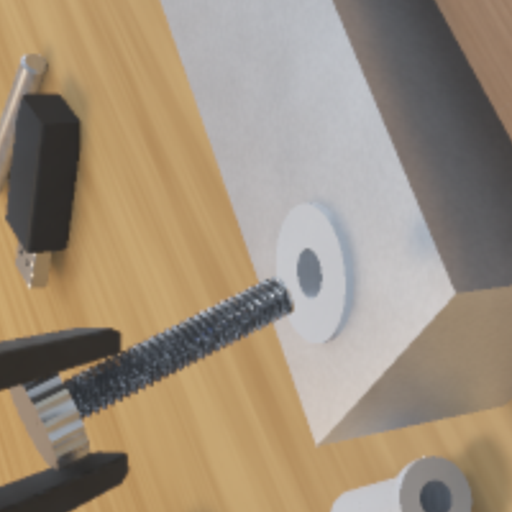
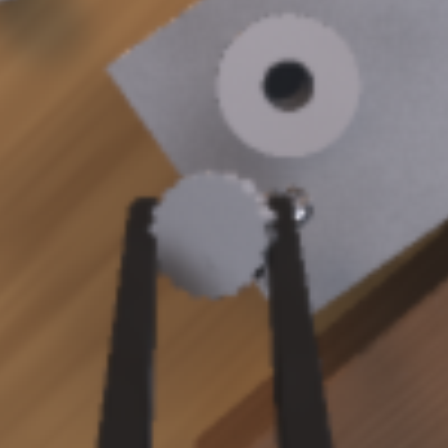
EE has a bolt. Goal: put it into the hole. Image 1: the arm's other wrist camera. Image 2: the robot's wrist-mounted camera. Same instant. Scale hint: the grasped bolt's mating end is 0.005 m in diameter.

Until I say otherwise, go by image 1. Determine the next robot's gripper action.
Swing the bolt's rear end 18° up in the image and 7° closer to the camera, pivoting on its tip. Shift the bolt 2 mm up in the image and 13 mm farther from the camera. Then slide it straight in.
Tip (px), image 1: [283, 294]
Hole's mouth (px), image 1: [309, 273]
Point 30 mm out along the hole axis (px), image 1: [74, 302]
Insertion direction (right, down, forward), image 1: [0.79, -0.06, 0.61]
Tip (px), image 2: [293, 207]
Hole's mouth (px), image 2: [288, 85]
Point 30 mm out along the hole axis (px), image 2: [305, 108]
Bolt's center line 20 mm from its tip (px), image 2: [240, 225]
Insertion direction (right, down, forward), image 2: [-0.01, 0.02, 1.00]
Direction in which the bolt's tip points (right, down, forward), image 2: [0.32, 0.08, 0.94]
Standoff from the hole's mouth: 11 mm
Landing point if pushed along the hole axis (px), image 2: [287, 193]
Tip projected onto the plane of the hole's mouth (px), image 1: [364, 283]
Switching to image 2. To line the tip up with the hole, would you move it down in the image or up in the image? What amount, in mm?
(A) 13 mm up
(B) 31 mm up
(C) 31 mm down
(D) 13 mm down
A
